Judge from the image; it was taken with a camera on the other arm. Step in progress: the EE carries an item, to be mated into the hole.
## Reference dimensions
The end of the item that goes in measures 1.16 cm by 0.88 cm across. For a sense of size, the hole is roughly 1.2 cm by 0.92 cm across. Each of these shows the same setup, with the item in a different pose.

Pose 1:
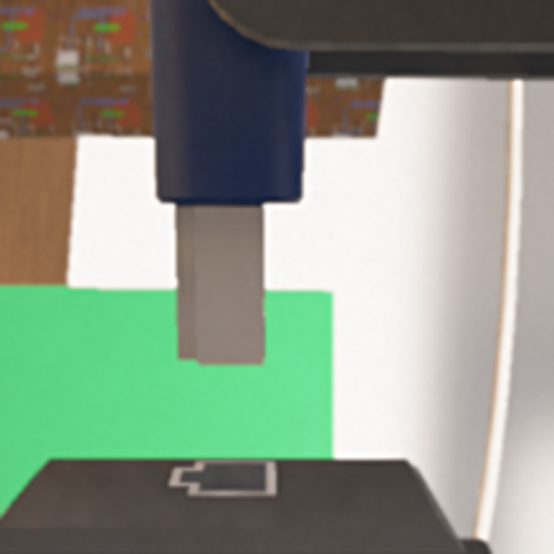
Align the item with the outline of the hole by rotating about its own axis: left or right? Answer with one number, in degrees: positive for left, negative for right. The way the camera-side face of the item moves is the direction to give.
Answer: 0.0

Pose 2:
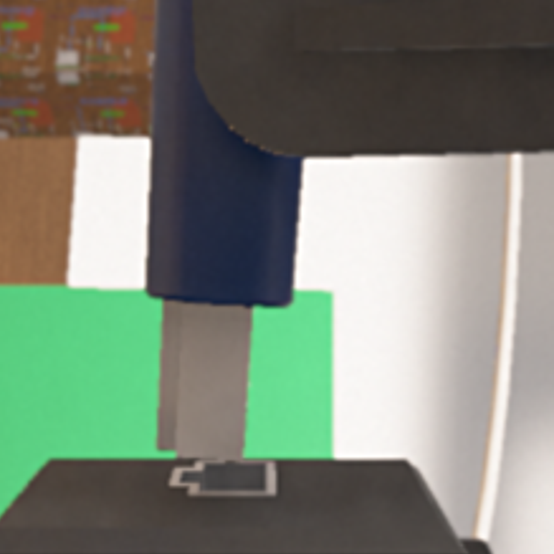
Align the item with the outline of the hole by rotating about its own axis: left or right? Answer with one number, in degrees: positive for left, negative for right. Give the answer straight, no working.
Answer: 0.0

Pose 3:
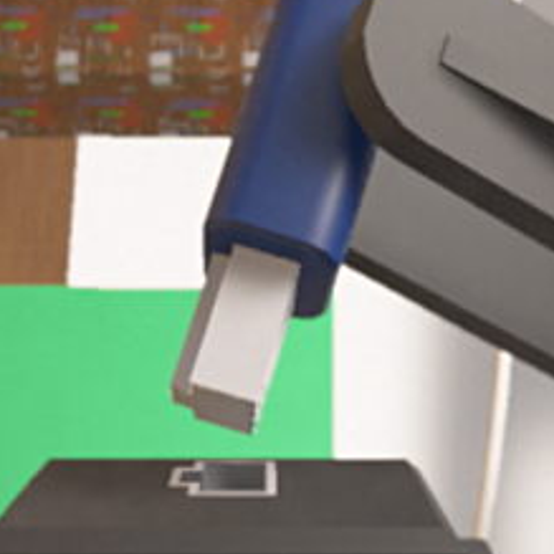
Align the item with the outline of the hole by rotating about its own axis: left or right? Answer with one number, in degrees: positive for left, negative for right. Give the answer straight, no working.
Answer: -2.0

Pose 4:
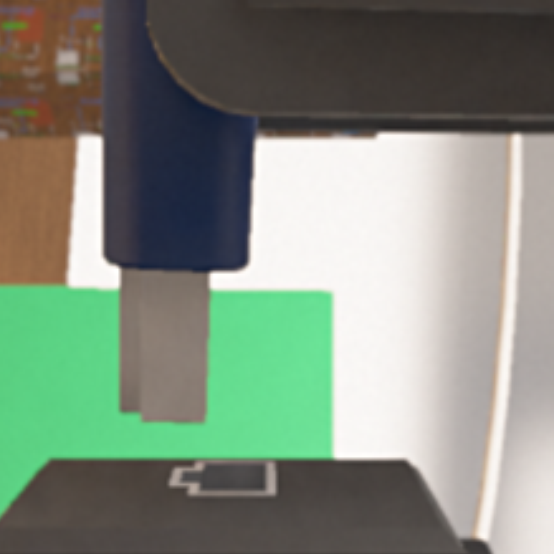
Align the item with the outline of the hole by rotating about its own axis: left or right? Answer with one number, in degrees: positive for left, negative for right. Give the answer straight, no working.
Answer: 4.6

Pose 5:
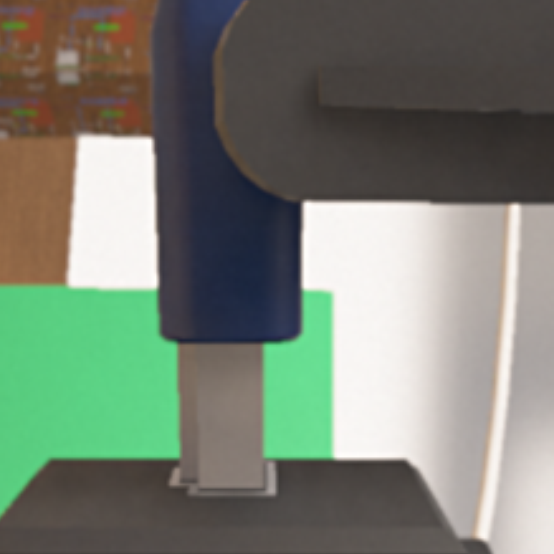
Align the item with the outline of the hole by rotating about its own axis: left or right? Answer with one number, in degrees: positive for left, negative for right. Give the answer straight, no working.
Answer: 0.0

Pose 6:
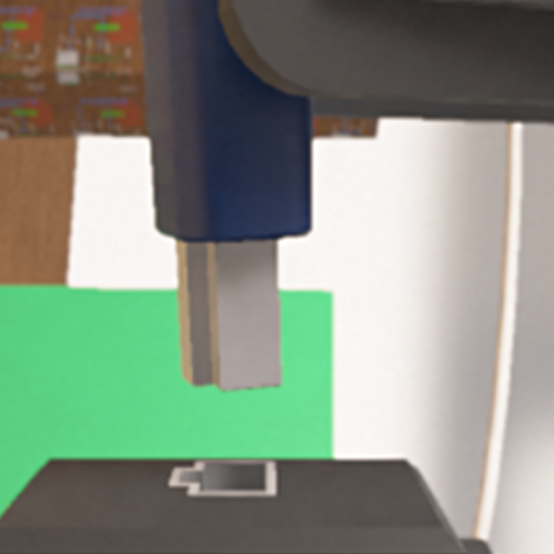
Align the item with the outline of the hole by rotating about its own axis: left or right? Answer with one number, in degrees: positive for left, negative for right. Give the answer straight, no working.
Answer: 17.2

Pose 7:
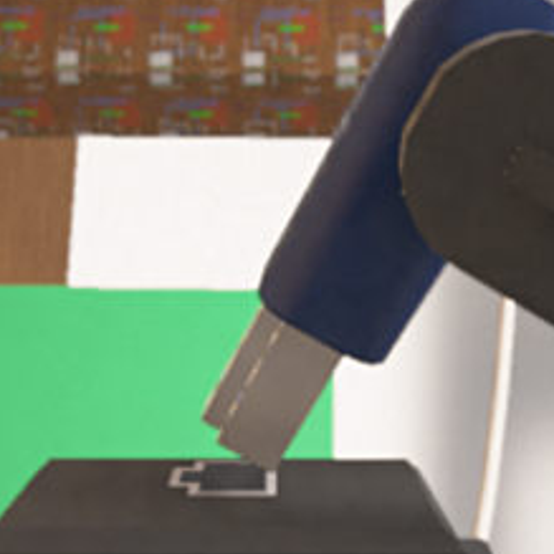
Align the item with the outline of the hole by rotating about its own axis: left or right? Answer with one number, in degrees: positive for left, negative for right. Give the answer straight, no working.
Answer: -1.9
